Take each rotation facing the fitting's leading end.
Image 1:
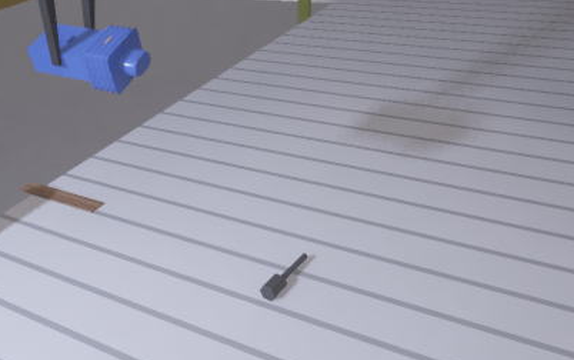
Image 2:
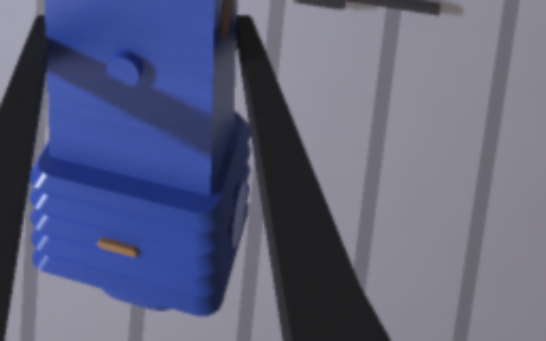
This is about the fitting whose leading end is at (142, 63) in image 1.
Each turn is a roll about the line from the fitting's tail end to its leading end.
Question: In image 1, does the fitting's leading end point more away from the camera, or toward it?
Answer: Toward

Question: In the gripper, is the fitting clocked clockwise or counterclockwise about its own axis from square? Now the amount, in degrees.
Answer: Counterclockwise, 18 degrees
